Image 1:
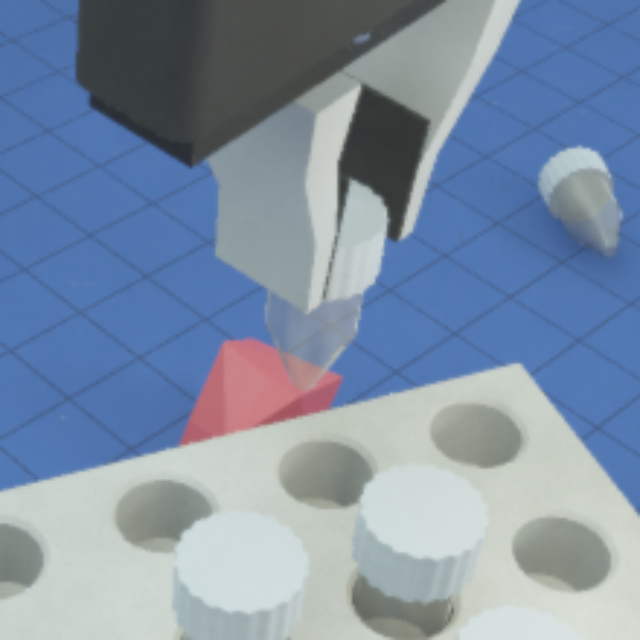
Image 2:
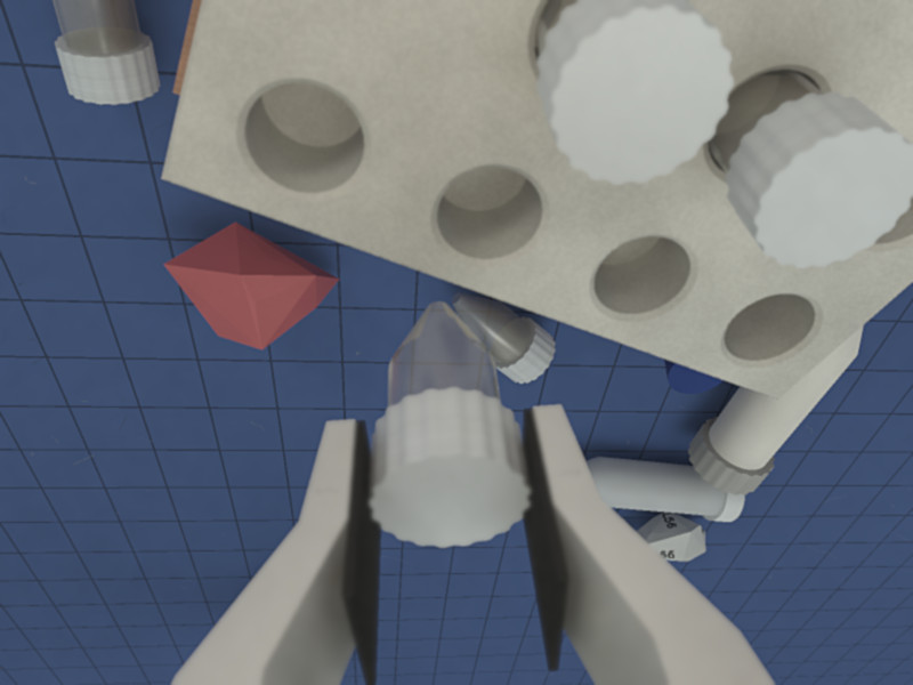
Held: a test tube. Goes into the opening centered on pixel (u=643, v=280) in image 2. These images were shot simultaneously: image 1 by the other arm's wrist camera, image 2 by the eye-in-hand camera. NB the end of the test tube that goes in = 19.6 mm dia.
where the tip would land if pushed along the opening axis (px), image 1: x=299, y=408
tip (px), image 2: x=438, y=310
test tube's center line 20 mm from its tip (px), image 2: x=442, y=381
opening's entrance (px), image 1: x=164, y=512
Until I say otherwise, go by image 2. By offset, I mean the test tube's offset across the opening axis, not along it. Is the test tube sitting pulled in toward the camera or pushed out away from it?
Pulled in toward the camera, 12.6 mm.
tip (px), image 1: x=303, y=383
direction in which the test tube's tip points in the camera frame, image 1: [-0.05, 0.66, 0.75]
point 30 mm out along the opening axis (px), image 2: x=687, y=380
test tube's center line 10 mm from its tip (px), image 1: x=307, y=348
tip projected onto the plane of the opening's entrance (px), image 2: x=436, y=287
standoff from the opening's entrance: 7.8 mm
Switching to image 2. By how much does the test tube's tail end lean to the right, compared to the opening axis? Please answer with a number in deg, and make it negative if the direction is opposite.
-0.2
